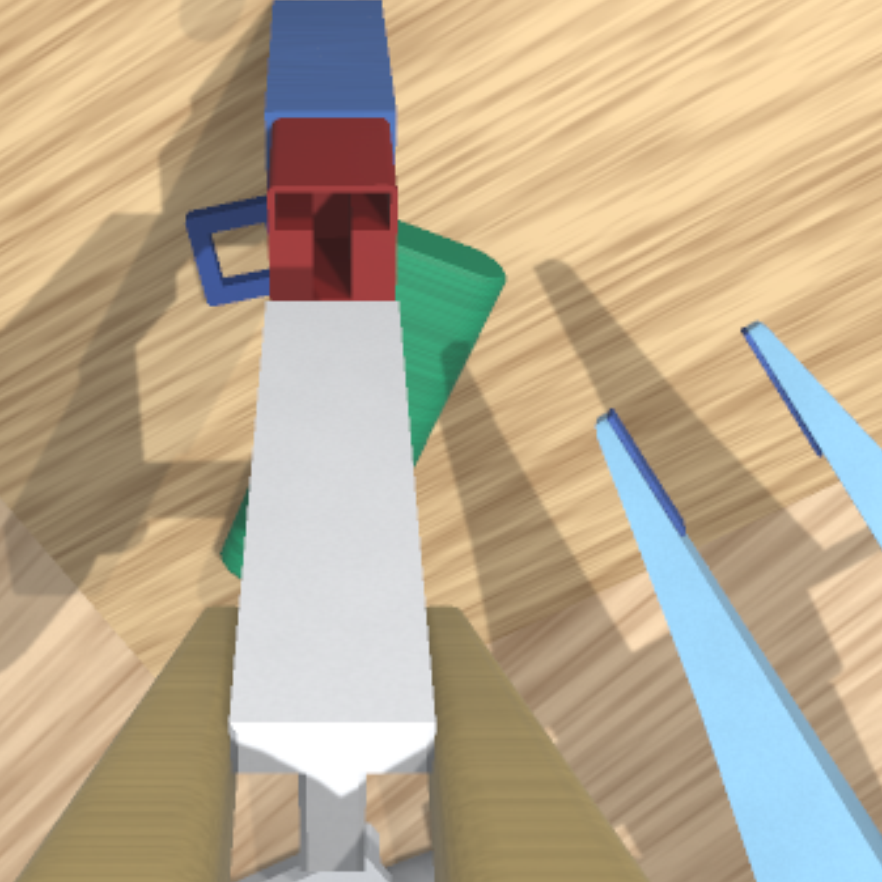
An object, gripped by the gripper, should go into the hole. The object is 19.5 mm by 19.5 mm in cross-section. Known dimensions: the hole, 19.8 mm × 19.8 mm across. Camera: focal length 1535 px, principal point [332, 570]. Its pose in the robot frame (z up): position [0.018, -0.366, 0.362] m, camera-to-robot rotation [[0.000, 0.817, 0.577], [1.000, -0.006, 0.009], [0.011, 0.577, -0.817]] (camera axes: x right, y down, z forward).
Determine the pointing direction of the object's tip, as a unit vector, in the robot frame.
[0.03, 0.01, -1.00]
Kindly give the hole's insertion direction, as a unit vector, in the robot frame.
[0.00, 0.00, -1.00]
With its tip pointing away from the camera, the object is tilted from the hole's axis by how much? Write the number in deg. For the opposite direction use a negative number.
1
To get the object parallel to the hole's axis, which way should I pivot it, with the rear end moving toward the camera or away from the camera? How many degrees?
away, 1°
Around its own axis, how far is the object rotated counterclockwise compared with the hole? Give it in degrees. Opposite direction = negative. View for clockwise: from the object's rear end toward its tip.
0
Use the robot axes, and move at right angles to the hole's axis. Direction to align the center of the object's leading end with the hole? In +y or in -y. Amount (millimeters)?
+y, 1 mm
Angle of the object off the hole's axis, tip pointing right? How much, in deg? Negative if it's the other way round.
1
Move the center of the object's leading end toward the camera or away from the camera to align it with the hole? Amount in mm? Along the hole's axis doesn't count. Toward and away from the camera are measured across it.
away, 1 mm
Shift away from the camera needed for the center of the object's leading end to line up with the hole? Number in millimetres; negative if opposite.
1
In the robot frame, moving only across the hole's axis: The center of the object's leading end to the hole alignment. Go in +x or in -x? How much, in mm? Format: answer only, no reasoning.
+x, 1 mm
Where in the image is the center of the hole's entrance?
[332, 247]
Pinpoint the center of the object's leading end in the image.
[332, 359]
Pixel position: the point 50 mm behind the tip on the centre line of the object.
[332, 537]
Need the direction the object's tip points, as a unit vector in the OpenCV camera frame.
[0.00, -0.56, 0.83]
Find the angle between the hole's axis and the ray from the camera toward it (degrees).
23°
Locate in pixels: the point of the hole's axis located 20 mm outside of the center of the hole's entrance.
[334, 296]
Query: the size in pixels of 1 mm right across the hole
5.8
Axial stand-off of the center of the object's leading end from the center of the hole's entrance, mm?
43 mm
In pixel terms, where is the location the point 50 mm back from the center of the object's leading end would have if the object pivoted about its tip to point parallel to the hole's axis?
[336, 546]
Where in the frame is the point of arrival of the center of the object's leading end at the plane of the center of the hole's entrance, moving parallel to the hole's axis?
[329, 243]
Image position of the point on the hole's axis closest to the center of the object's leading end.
[335, 362]
